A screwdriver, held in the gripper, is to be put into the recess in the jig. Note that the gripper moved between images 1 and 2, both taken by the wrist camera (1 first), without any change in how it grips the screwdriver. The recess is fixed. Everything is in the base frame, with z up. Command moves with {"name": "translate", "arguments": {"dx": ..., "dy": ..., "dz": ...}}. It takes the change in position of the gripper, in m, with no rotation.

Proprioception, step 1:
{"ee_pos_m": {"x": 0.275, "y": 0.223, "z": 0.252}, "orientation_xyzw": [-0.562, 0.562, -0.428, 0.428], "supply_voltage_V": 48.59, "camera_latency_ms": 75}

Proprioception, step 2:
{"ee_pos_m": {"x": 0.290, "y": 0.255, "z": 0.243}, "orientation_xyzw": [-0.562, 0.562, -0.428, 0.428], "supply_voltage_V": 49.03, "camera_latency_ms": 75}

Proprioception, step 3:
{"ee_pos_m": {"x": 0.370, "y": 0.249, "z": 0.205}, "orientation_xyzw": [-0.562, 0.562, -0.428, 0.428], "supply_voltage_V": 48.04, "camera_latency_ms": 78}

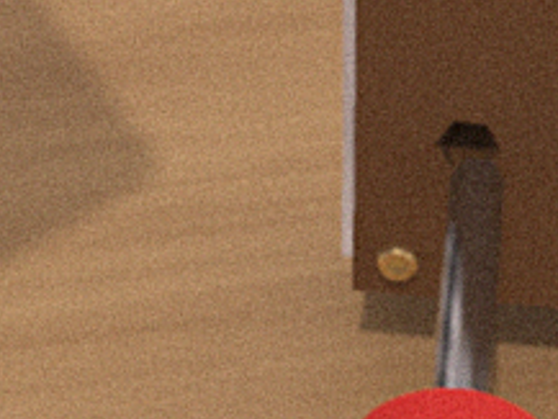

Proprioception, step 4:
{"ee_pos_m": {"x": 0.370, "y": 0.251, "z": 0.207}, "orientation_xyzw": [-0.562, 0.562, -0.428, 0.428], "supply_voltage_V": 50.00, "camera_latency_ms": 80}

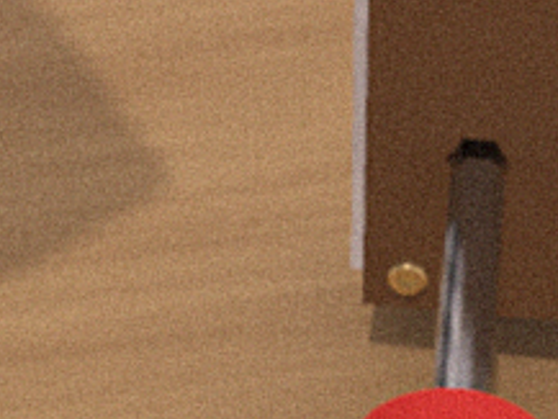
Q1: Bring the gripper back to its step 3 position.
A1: {"name": "translate", "arguments": {"dx": 0.000, "dy": -0.002, "dz": -0.002}}
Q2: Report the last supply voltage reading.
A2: 50.00 V
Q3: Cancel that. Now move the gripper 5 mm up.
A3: {"name": "translate", "arguments": {"dx": 0.000, "dy": 0.000, "dz": 0.005}}
